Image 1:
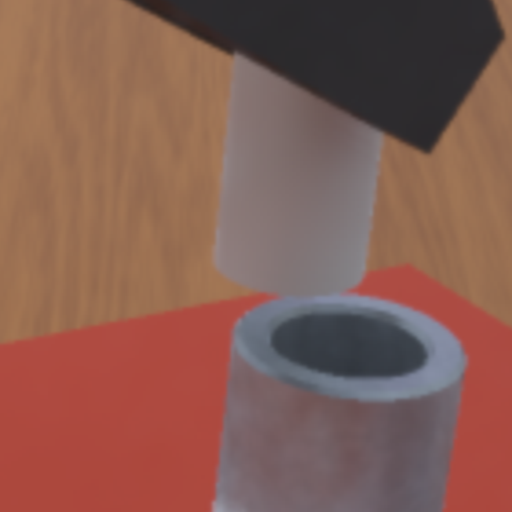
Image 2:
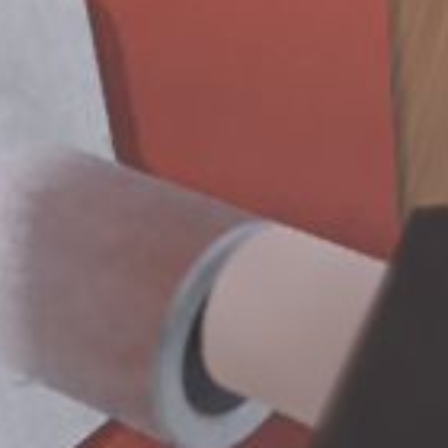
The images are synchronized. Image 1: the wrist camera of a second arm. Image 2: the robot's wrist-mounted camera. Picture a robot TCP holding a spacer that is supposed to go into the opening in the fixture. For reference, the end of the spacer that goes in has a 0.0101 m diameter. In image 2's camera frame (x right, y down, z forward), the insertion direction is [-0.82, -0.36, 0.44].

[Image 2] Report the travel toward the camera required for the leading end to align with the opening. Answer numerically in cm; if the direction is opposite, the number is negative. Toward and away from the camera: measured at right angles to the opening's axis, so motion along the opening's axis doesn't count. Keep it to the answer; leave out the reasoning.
-0.49
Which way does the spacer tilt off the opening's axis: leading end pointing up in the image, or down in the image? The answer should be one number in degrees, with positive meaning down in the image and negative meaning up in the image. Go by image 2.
0
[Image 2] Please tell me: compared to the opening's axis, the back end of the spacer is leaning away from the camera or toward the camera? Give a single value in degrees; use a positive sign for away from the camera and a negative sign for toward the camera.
0
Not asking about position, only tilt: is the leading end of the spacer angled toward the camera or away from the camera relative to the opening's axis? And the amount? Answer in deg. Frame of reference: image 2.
0°
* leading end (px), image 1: (288, 265)
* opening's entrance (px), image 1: (349, 340)
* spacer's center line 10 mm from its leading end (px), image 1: (305, 124)
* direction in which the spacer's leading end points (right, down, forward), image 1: [-0.06, 0.90, 0.44]
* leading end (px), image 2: (259, 308)
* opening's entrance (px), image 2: (241, 342)
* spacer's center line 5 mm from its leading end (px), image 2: (327, 336)
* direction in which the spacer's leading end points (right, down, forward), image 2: [-0.82, -0.36, 0.44]
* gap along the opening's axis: 0.36 cm
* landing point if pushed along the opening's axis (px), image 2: (212, 289)
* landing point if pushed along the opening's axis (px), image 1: (283, 313)
